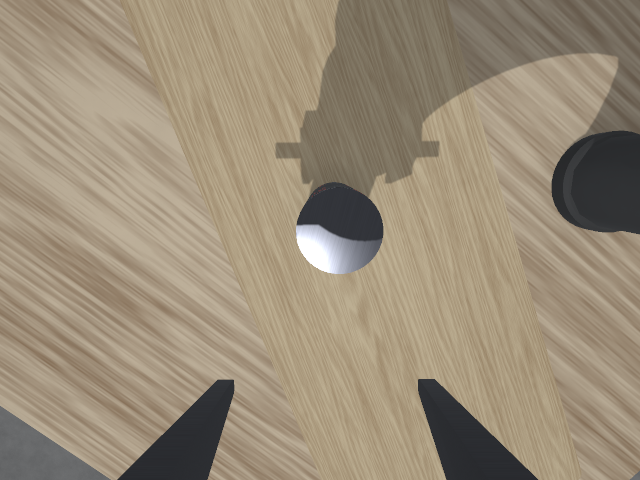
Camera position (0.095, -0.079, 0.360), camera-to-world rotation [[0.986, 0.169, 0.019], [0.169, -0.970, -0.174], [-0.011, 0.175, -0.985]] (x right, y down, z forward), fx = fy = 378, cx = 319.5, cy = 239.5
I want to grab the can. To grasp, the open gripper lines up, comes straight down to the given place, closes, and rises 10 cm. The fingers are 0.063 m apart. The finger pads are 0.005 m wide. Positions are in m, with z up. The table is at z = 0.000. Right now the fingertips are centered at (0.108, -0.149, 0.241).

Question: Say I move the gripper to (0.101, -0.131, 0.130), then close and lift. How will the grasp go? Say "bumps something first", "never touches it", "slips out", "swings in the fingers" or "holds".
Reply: bumps something first
